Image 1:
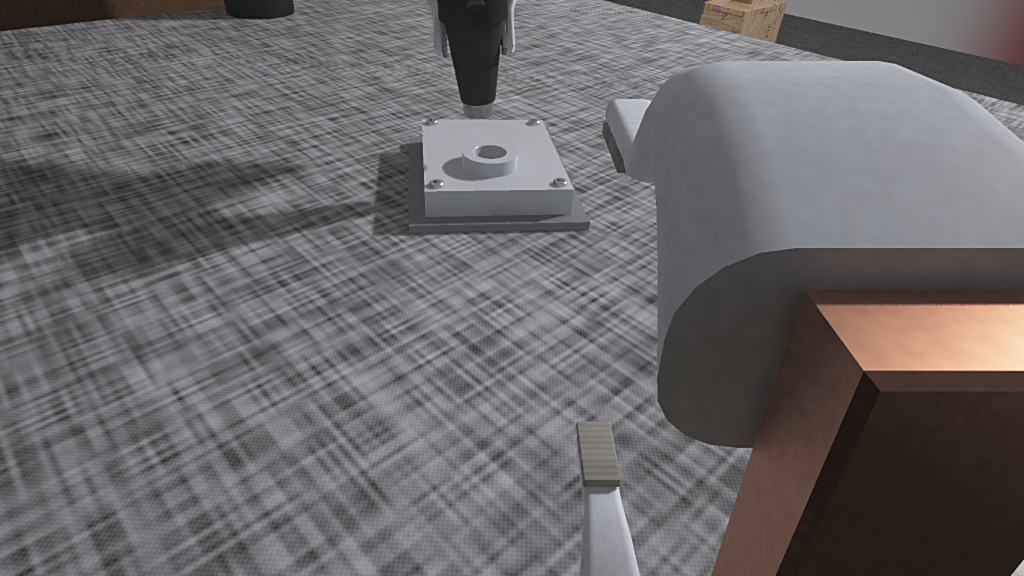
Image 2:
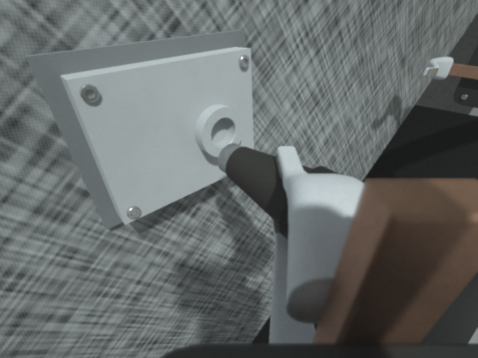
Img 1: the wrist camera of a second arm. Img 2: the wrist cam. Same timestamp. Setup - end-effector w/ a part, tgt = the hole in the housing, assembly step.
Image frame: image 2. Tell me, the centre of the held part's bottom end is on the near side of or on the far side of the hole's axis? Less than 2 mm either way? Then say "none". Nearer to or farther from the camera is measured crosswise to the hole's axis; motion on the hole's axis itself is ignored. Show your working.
Image 2: tip at (229, 157), hole at (223, 133)
Image 1: tip at (478, 112), hole at (490, 151)
Let g be the gap along the axis, d the offset away from image 2's camera, and s the offset downward in image 2
s ≈ 9.6 mm
In image 2 it looks 6.8 mm out along the axis: 0.65 g + 0.76 d - 0.04 s = 6.8
In image 1 it looks 17.7 mm out along the axis: 0.91 g - 0.34 d + 0.22 s = 17.7
Solving: g = 15.7 mm, d = -3.9 mm
Answer: near side

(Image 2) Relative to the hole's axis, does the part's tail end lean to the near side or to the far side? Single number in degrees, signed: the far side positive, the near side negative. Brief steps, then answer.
Tip at (229, 157)
30 mm back along its center line: (277, 186)
If it were straight, that would be at (275, 182)
The difference has a component of 4.0 px to the far side
At about 1.43 px/mm, that's 4.0 / 1.43 = 2.8 mm
Its tail end leans asin(2.8 / 30) = 5° that way, so its tip points to the near side
Answer: 5
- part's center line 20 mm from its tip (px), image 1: (476, 70)
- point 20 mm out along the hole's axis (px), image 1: (491, 110)
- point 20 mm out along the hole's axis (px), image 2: (249, 144)
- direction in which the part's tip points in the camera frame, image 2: [-0.67, -0.44, 0.59]
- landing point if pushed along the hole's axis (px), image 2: (210, 147)
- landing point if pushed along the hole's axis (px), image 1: (478, 144)

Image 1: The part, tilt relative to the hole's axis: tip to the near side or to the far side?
far side
